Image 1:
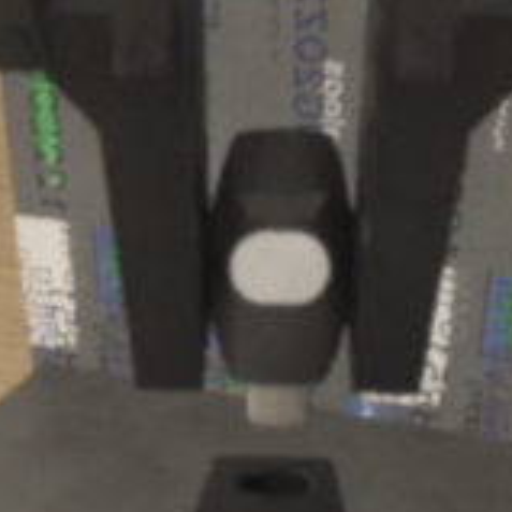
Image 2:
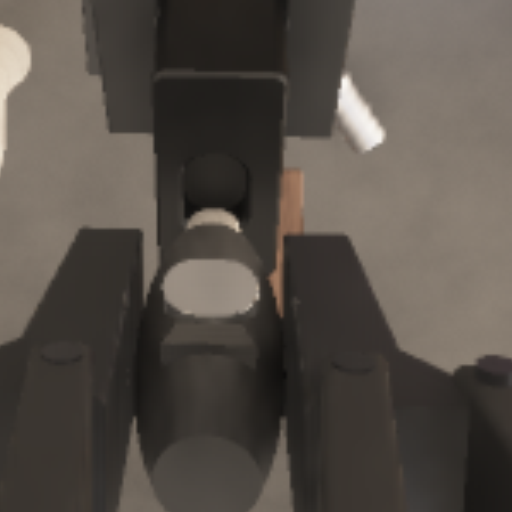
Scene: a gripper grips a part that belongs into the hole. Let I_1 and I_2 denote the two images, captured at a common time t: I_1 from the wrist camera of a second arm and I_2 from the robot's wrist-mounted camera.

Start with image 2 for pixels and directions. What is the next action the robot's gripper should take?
It's lined up and straight, so slide it straight in.
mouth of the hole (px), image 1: (275, 480)
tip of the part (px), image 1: (277, 416)
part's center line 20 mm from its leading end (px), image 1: (280, 281)
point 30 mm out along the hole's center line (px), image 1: (280, 280)
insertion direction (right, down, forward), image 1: [-0.01, 0.99, 0.16]
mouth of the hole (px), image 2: (214, 198)
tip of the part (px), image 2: (213, 244)
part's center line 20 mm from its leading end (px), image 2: (210, 351)
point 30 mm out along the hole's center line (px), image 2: (210, 352)
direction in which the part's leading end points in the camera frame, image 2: [0.05, -0.65, 0.76]
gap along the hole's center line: 10 mm
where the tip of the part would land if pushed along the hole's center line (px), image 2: (214, 198)
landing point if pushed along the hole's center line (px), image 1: (275, 480)
